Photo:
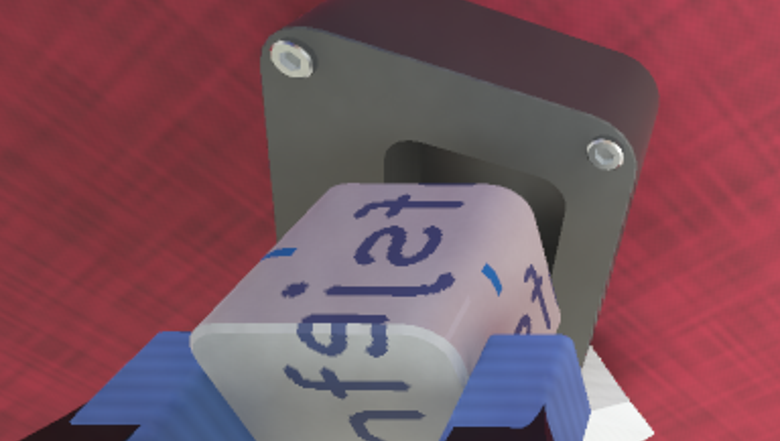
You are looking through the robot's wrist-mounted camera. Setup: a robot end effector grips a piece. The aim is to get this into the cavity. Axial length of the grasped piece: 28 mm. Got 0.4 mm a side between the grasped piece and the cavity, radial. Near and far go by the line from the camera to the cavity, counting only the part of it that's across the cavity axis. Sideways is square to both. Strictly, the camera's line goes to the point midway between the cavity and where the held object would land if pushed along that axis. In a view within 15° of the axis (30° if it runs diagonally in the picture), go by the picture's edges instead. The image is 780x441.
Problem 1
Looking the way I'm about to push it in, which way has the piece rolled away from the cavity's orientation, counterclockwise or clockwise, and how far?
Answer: Counterclockwise, 20°.
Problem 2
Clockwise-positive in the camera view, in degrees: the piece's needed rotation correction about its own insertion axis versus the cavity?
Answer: 20°
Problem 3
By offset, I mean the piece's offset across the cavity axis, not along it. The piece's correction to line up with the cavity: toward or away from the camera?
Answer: Away
